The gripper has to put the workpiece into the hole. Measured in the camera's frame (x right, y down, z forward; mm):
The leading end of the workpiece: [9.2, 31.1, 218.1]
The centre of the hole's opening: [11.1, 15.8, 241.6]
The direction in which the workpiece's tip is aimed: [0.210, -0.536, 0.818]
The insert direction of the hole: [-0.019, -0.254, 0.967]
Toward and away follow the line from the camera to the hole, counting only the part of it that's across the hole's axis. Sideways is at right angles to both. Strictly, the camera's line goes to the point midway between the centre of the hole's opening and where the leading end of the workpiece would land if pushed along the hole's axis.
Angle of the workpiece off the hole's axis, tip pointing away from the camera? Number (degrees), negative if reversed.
-16.1
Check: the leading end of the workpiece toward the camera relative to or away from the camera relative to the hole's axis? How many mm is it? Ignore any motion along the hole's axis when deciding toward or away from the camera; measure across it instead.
Away, 8.2 mm
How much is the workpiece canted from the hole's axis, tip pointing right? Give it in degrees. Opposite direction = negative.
16.1
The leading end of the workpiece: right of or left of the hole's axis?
Left
